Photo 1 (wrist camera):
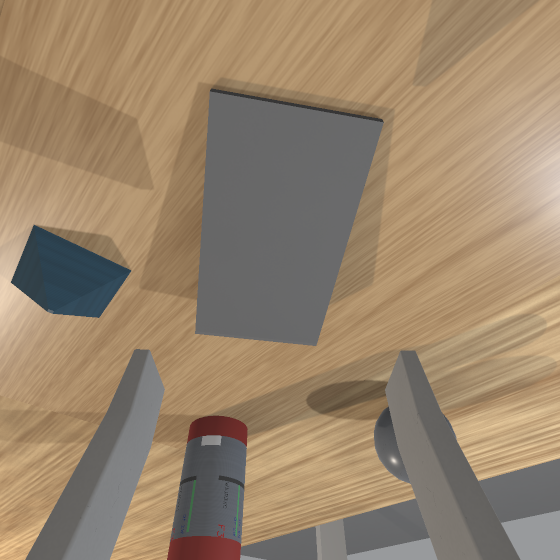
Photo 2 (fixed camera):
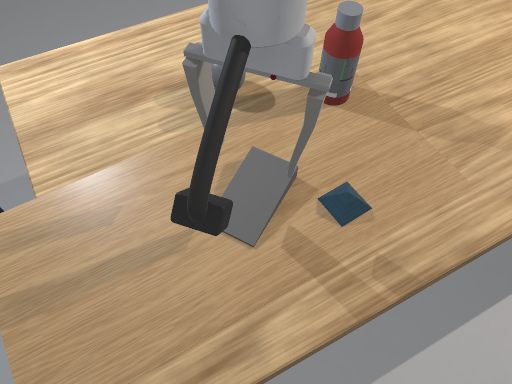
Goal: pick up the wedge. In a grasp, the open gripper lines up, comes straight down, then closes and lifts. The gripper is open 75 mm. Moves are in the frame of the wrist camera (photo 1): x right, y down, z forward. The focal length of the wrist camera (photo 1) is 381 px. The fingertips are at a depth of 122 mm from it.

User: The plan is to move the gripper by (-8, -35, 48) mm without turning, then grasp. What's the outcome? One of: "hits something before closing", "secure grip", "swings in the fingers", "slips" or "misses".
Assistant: secure grip

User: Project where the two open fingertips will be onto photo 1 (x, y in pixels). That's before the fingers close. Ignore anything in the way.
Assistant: (175, 266) and (343, 267)
